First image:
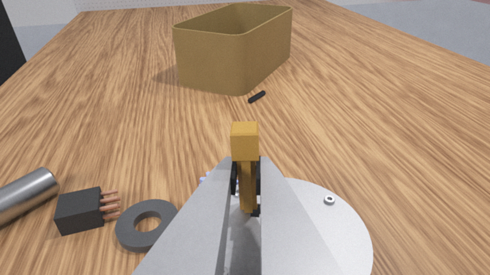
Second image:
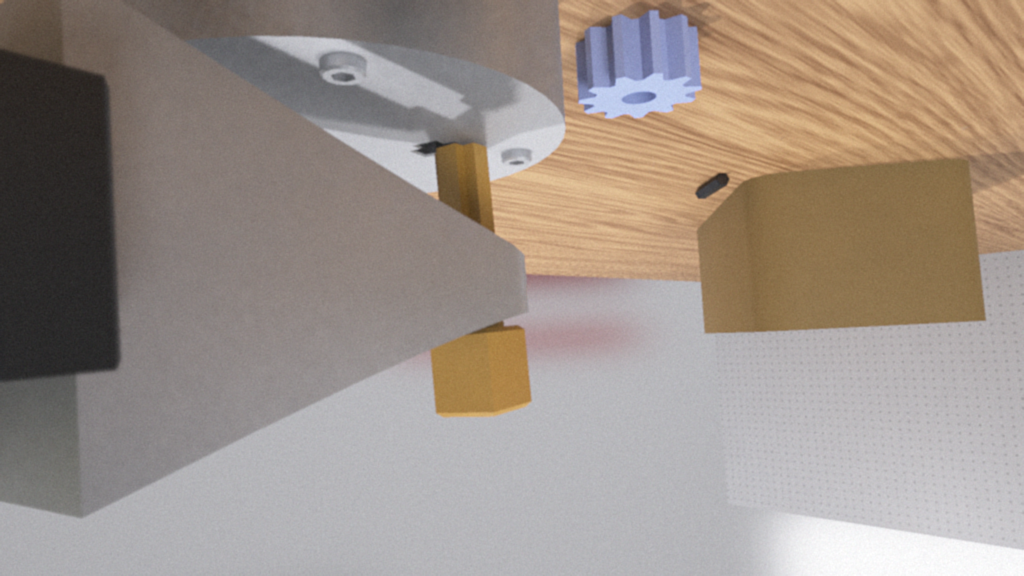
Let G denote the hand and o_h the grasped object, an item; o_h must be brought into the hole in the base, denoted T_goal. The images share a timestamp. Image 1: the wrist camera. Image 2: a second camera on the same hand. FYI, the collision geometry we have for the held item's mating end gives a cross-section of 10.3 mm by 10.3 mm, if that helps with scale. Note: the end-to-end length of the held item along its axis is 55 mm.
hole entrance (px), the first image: (255,210)
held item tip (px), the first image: (248,206)
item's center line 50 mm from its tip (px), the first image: (244,135)
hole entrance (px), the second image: (439,149)
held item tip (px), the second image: (460,150)
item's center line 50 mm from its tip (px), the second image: (482,385)
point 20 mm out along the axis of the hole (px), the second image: (443,242)
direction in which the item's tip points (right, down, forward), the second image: [-0.10, -0.99, 0.06]
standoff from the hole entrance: 0.0 cm
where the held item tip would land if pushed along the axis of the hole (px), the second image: (460,148)
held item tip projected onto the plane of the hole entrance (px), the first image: (248,207)
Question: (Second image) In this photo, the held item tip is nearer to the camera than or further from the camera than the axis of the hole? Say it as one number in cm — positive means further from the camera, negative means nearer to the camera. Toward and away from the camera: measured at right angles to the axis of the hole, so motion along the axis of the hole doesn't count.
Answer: -0.1
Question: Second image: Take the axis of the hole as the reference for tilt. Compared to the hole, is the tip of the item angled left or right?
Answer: Left.
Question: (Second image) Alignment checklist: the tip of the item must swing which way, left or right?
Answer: right
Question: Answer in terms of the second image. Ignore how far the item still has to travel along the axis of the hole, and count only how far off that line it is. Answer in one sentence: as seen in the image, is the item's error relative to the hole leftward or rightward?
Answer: Its error is rightward.
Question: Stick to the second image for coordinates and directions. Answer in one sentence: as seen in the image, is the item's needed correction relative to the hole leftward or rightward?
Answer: Its needed correction is leftward.
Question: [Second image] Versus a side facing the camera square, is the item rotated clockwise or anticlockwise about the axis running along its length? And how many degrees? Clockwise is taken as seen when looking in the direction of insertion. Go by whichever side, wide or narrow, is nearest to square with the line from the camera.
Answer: anticlockwise, 35 deg
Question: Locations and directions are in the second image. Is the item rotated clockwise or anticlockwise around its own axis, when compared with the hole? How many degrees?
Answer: anticlockwise, 5 deg
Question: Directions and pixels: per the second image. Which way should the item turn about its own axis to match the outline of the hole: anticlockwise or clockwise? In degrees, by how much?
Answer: clockwise, 5 deg
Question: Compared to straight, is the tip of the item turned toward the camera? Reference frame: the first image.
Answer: Yes
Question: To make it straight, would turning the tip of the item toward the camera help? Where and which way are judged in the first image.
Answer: No
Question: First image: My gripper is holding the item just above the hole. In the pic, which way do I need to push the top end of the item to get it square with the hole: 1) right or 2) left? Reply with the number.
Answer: 1
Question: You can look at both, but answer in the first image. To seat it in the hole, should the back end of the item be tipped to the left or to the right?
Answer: right
